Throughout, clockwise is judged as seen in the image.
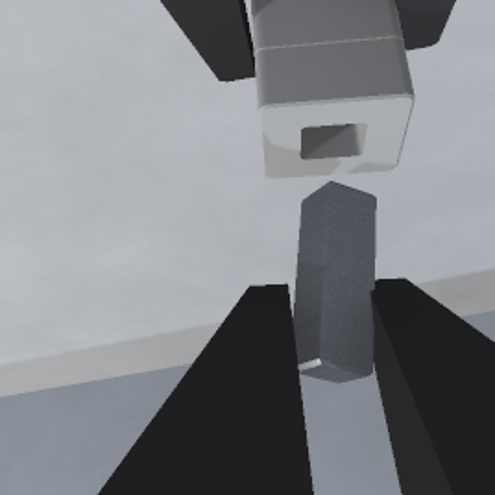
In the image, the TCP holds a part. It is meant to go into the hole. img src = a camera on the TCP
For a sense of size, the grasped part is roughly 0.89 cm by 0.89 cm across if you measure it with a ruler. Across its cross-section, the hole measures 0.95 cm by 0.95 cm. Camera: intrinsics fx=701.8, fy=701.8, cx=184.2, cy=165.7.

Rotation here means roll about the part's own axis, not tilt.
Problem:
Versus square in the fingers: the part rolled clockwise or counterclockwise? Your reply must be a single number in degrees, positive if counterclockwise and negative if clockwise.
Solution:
-29

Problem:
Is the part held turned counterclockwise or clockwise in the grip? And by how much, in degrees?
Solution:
Clockwise, 29 deg

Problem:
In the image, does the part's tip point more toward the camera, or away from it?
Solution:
Away
